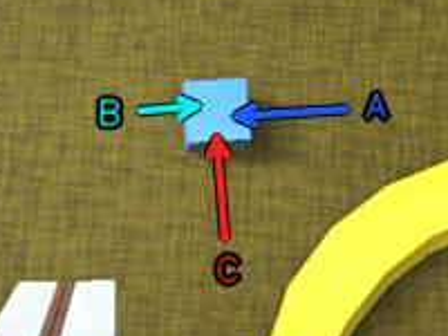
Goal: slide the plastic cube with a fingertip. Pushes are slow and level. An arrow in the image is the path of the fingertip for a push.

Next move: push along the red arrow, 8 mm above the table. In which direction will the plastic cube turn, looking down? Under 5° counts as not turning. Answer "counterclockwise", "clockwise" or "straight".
straight
